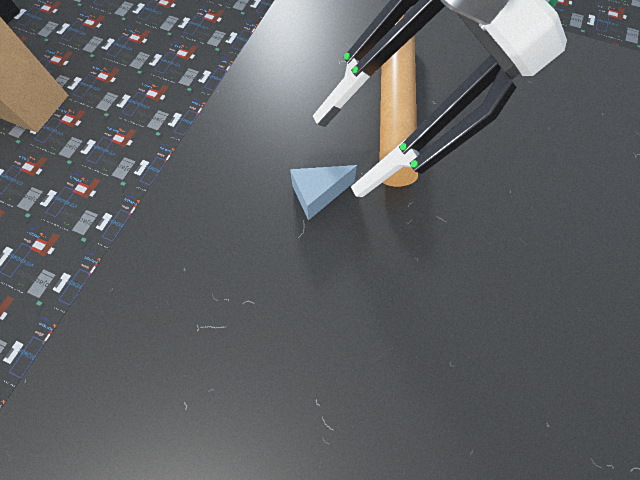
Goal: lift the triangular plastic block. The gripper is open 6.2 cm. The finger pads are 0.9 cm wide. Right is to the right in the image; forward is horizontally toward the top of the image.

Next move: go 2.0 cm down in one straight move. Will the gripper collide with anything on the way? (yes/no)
no
